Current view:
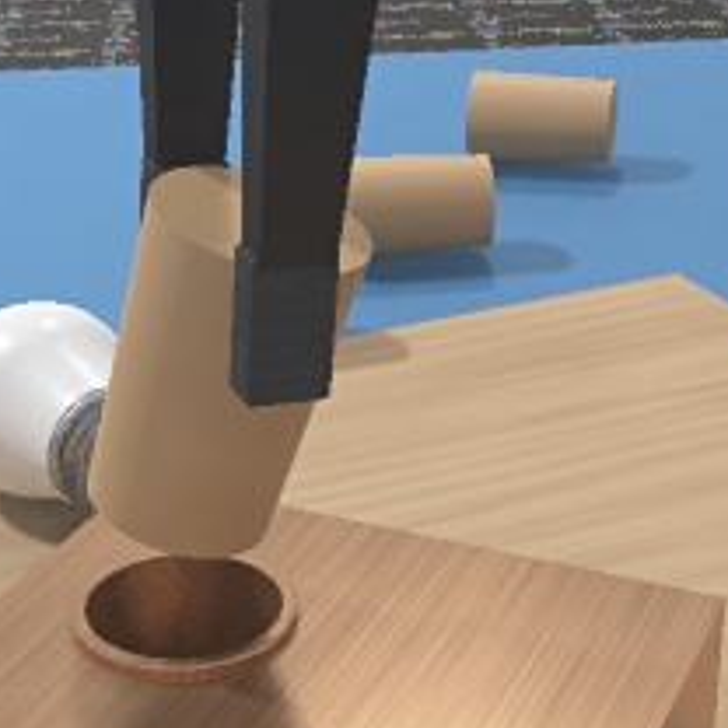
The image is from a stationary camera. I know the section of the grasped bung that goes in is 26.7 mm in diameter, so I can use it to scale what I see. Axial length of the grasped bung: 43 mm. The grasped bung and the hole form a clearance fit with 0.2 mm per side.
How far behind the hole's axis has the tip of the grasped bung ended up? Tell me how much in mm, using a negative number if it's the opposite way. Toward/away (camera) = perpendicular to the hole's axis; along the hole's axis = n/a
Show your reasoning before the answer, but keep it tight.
Tip at x=178, y=501, hole at x=183, y=603
Gap along the axis ≈ 14.3 mm
Pushed straight in, it lands at x=184, y=593
Its miss has a component of 10.3 px away from the viewer
Scale that way ≈ 3.84 px/mm
Offset = 10.3 / 3.84 = 2.7 mm
Answer: 2.7

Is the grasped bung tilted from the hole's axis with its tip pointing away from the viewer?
yes

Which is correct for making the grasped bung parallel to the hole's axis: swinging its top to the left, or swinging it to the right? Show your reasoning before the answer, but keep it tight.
Tip at x=178, y=501
20 mm back along its center line: x=215, y=375
If it were straight, that would be at x=170, y=365
The difference has a component of 44.3 px to the right
At about 7.78 px/mm, that's 44.3 / 7.78 = 5.7 mm
Its top leans asin(5.7 / 20) = 17° that way, so its tip points to the left
Answer: left

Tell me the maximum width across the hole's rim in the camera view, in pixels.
199 px

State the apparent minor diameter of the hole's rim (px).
104 px

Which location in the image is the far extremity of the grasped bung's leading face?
x=177, y=452

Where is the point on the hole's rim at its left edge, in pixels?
x=84, y=609

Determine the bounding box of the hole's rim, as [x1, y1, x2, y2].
[84, 553, 283, 659]

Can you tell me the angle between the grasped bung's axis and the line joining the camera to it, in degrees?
58 deg

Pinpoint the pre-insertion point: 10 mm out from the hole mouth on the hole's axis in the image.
x=179, y=539

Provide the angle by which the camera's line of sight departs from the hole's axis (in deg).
58 deg

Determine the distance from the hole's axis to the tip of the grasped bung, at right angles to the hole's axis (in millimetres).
2.7 mm
